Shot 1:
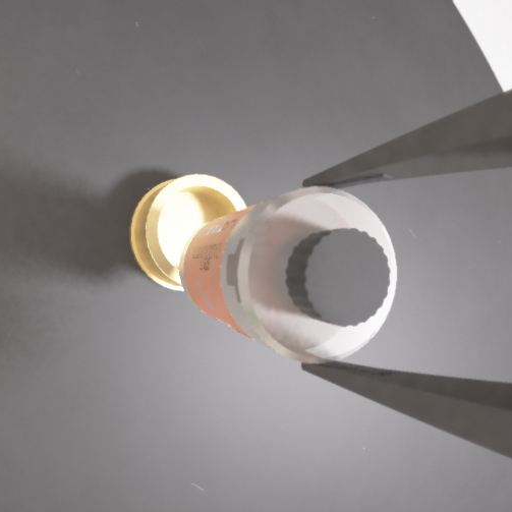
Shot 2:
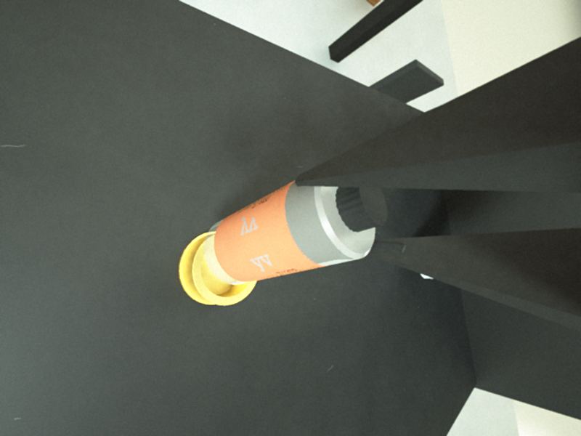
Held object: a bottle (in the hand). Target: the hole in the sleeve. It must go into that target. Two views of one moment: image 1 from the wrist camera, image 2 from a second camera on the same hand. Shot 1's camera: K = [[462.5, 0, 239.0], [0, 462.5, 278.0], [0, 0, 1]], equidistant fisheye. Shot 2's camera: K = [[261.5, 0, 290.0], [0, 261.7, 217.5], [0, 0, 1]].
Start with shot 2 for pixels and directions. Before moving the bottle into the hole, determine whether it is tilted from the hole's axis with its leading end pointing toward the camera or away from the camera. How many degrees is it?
Toward, 5 degrees

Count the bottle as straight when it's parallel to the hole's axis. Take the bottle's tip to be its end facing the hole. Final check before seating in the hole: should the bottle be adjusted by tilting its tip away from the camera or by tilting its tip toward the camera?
It should be adjusted by tilting its tip 5° away from the camera.

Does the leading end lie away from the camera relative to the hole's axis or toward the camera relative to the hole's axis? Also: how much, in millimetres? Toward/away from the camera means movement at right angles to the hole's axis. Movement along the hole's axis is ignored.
Toward, 16 mm

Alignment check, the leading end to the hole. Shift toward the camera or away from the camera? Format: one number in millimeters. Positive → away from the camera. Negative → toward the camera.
+16

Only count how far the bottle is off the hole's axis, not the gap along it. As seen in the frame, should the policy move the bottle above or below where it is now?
Below

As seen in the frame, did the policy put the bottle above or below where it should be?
Above

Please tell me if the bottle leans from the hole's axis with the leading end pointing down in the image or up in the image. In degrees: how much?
Down, 10 degrees

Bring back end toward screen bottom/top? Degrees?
Toward screen bottom, 10°
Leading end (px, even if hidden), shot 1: [228, 268]
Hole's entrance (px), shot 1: [201, 230]
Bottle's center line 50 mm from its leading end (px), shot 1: [264, 271]
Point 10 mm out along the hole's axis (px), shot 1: [209, 229]
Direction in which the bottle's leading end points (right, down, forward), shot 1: [-0.28, -0.04, 0.96]
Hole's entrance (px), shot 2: [229, 267]
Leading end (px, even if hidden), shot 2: [233, 251]
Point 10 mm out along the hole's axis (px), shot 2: [234, 267]
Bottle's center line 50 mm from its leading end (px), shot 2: [279, 234]
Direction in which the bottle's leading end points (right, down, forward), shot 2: [-0.69, 0.29, 0.66]
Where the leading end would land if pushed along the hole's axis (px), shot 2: [211, 252]
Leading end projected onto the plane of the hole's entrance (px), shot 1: [198, 268]

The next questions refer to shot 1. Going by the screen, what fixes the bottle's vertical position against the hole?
Bring it higher
